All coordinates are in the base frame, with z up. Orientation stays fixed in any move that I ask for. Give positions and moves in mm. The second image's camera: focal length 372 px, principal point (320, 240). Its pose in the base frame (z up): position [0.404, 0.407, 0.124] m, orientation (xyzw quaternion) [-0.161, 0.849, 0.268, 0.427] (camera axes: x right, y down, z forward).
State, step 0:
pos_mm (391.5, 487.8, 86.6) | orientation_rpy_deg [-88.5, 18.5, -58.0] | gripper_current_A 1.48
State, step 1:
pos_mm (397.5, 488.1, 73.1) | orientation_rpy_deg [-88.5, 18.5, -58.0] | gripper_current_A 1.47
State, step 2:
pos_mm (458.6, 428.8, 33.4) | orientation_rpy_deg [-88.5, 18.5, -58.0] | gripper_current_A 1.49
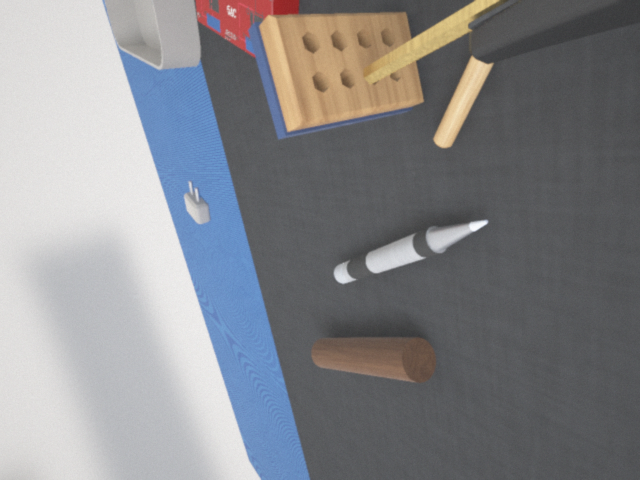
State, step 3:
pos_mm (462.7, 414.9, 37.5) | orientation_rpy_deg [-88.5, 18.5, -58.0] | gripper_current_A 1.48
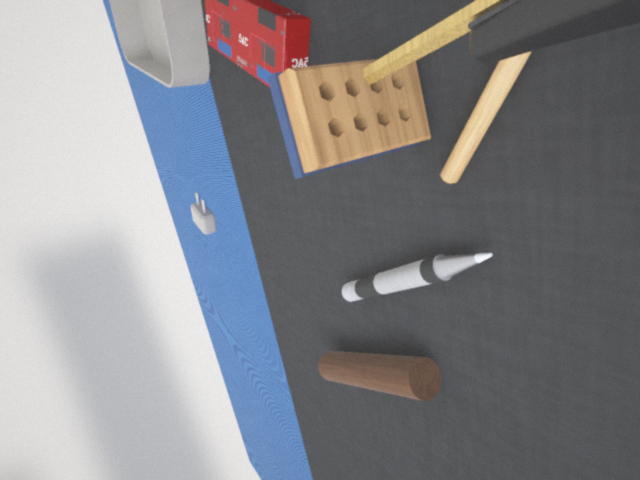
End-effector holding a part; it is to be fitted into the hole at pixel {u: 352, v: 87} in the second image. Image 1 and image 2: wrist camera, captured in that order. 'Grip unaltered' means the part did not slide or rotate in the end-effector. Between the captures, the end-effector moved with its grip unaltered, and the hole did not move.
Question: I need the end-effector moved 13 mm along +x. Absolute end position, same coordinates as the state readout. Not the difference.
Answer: (475.7, 414.9, 37.5)
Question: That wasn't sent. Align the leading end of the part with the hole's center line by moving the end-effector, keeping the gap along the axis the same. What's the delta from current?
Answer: (-0.1, 0.1, -2.9)
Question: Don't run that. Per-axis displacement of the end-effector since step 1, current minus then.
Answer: (65.2, -73.2, -35.6)
